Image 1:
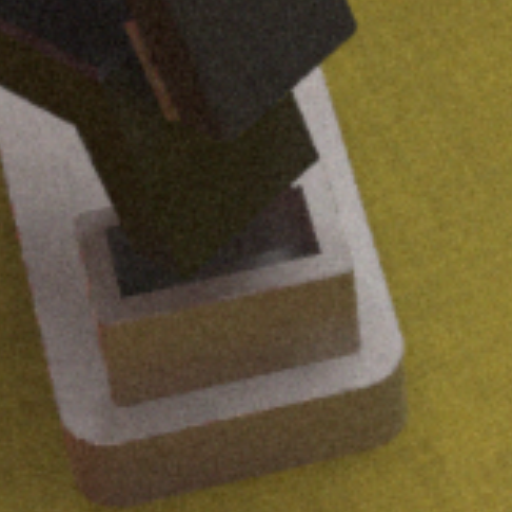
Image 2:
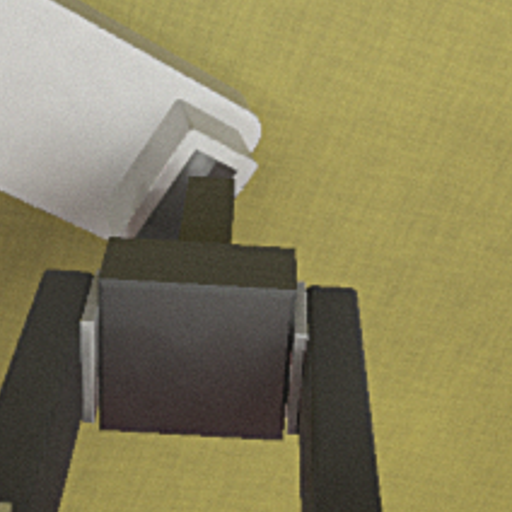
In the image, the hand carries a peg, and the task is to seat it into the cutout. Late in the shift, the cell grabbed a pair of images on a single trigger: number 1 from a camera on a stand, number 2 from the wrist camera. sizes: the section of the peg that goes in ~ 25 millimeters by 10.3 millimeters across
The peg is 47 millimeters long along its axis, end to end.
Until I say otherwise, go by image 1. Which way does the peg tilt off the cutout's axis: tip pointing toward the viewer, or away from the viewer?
toward

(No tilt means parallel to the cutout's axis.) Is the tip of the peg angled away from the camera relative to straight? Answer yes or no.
no

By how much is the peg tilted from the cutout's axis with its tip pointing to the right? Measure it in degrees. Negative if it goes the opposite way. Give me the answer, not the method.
+12.0

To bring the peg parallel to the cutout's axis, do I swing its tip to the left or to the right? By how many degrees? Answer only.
left, 12.0°

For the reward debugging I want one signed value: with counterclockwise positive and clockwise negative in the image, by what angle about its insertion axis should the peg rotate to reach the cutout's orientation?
-32.4°

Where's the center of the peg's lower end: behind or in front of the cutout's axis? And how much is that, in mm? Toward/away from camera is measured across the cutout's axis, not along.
in front, 3 mm

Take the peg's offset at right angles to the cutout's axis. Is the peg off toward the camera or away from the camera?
toward the camera
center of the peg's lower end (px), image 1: (230, 211)
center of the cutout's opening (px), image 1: (212, 240)
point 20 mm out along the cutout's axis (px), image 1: (197, 144)
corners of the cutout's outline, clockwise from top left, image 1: (103, 228), (301, 184), (321, 253), (121, 299)
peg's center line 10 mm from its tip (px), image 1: (206, 156)
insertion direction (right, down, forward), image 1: [0.01, 0.63, 0.78]
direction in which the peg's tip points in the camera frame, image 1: [0.25, 0.71, 0.66]
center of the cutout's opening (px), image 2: (185, 205)
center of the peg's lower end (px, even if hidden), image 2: (210, 222)
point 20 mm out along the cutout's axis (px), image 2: (201, 251)
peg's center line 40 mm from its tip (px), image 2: (196, 341)
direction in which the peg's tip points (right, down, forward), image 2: [0.02, -0.40, 0.92]
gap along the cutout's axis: 9 mm
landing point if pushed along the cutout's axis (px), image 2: (202, 202)
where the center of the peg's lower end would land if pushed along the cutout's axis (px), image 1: (236, 255)
